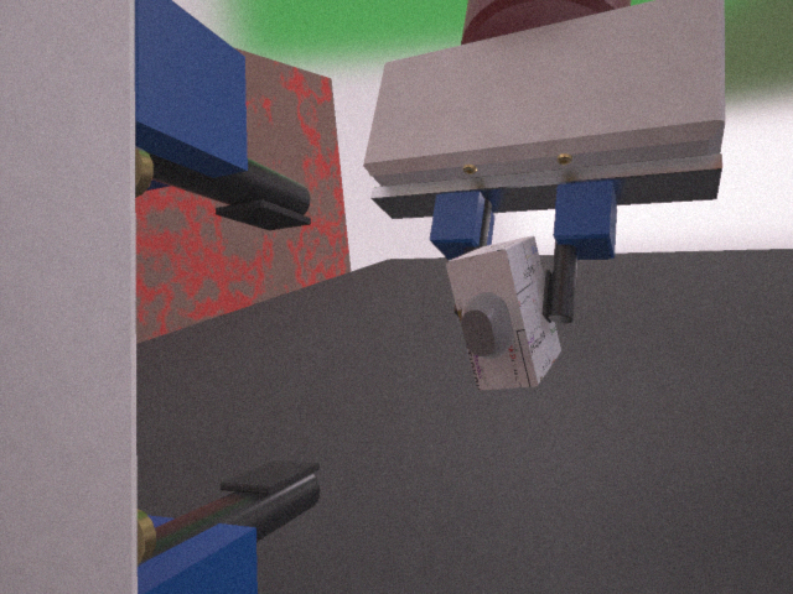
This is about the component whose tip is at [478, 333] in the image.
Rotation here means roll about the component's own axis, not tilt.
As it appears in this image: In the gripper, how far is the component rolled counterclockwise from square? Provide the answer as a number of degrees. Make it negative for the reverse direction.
11.1

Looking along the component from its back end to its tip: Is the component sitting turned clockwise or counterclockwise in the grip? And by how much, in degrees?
Clockwise, 11.1°
